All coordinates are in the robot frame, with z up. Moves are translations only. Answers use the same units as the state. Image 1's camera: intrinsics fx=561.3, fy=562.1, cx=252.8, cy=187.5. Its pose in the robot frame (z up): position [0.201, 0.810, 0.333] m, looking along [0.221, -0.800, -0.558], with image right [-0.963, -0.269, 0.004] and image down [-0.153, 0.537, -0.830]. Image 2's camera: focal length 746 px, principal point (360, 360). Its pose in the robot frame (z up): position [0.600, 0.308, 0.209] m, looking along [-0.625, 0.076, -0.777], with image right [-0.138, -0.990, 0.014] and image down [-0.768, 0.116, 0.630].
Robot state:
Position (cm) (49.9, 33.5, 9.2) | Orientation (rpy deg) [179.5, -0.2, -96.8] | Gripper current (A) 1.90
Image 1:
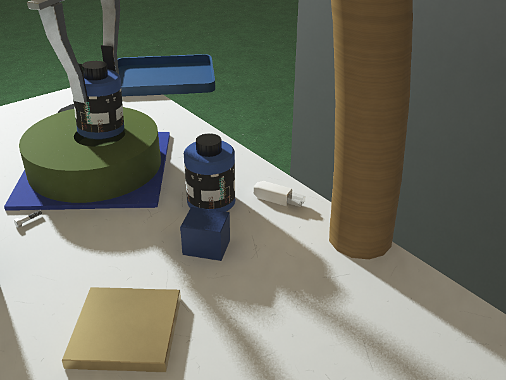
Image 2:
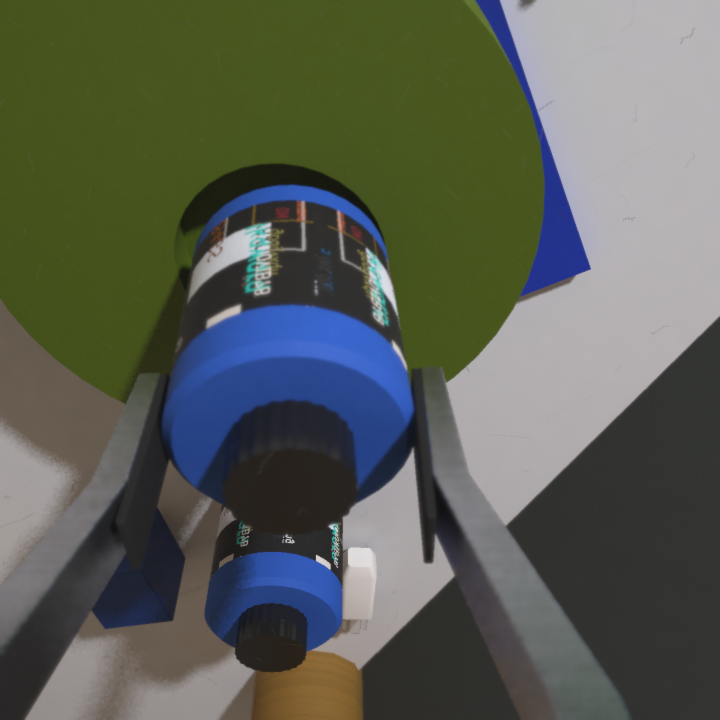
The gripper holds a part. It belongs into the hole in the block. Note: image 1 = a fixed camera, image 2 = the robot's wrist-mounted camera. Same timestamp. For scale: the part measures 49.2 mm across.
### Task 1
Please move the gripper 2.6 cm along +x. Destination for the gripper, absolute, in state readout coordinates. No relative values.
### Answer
(52.5, 33.5, 9.2)
